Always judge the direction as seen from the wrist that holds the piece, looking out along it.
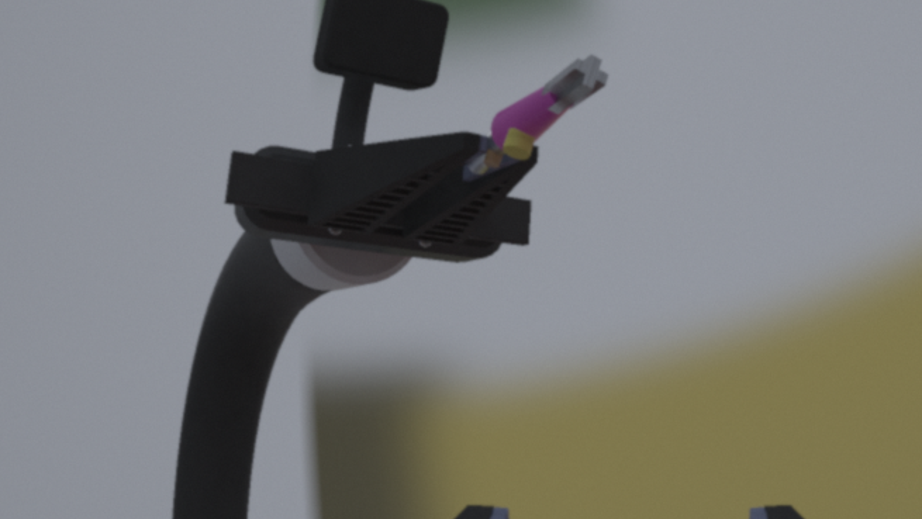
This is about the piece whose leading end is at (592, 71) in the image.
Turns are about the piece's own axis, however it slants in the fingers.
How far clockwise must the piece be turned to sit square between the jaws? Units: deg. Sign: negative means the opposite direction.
16

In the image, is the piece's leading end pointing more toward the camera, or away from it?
Toward

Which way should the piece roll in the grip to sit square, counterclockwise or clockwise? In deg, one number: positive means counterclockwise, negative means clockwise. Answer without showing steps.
-16
